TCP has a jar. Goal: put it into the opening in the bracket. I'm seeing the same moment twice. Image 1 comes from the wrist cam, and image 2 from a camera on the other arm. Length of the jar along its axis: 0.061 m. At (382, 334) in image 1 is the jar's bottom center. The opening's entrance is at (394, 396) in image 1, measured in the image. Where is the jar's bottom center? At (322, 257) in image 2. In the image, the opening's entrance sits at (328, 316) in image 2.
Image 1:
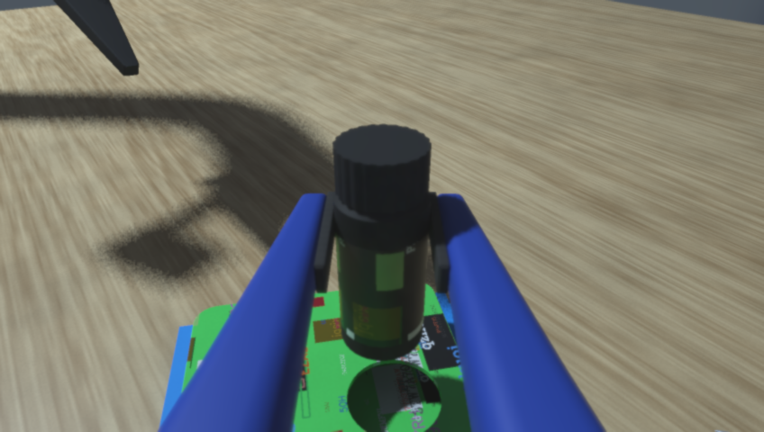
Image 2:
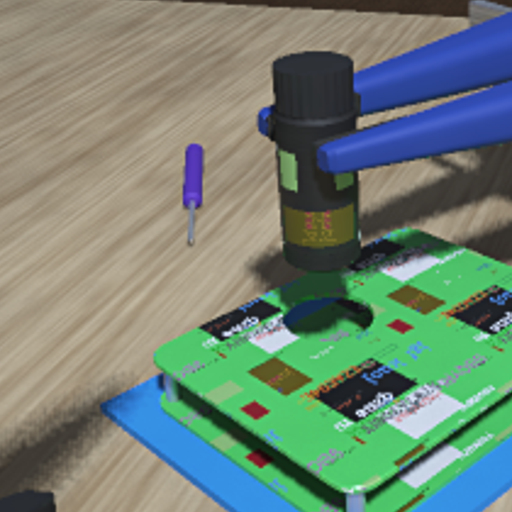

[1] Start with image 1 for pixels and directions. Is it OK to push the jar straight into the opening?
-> No. Shift the jar 3.9 mm right and 3.3 mm closer to the camera. Then slide it straight in.
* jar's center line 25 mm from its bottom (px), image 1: (382, 267)
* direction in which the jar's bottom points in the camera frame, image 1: [0.00, 0.84, 0.54]
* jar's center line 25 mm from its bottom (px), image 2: (318, 183)
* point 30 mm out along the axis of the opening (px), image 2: (324, 233)
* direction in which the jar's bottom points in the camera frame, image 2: [0.03, 0.88, 0.48]
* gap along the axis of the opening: 24.2 mm
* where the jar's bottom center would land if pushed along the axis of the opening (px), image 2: (325, 324)
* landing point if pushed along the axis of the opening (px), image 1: (382, 387)
